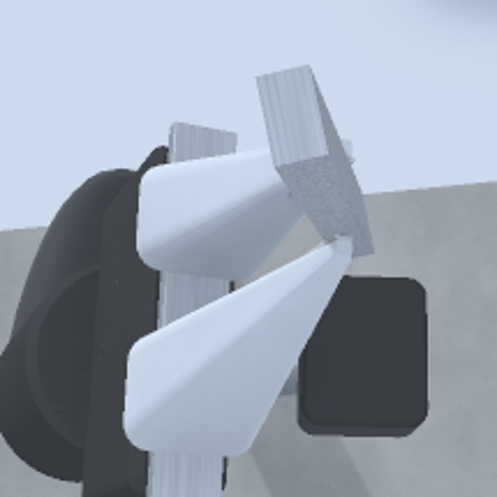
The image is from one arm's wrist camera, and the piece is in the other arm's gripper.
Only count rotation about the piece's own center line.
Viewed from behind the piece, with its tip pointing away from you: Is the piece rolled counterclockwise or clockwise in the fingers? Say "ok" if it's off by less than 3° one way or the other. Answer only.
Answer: clockwise
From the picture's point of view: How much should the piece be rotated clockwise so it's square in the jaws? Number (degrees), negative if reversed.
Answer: 12
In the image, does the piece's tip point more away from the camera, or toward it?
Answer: toward
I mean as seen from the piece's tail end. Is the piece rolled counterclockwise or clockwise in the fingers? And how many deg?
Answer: 12° clockwise
